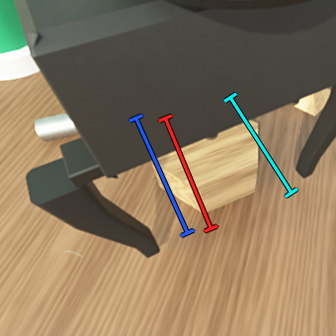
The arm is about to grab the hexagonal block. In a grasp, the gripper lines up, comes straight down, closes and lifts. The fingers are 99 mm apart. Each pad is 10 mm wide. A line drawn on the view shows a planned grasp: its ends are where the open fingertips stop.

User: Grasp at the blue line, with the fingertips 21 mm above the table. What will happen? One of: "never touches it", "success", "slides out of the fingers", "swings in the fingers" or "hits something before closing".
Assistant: slides out of the fingers
